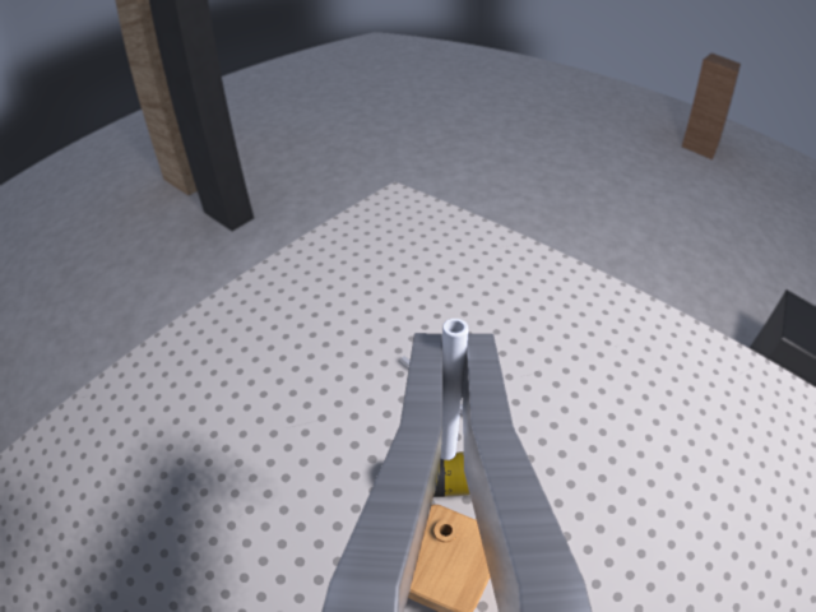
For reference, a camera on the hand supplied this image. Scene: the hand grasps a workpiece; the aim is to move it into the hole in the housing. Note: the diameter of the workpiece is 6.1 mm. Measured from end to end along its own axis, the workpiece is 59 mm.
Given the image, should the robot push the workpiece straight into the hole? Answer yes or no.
No. Tilt the workpiece's top 3 deg to the near side, pivoting on its tip. Move the workpiece 3.7 mm right and 1.8 mm to the near side. Then slide it straight in.

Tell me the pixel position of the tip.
(446, 452)

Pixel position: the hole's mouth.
(445, 530)

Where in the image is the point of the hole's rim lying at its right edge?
(452, 530)

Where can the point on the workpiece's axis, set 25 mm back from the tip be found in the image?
(449, 409)

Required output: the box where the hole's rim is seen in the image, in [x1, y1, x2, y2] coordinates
[439, 523, 452, 536]

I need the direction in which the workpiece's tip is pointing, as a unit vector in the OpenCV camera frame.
[0.03, 0.75, 0.66]

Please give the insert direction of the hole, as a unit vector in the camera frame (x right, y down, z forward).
[0.03, 0.72, 0.70]

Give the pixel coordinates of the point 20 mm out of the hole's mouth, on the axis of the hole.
(448, 517)

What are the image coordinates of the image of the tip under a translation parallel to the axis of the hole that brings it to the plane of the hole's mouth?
(438, 525)

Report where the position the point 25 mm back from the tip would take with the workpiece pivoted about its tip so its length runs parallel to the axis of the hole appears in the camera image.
(450, 413)
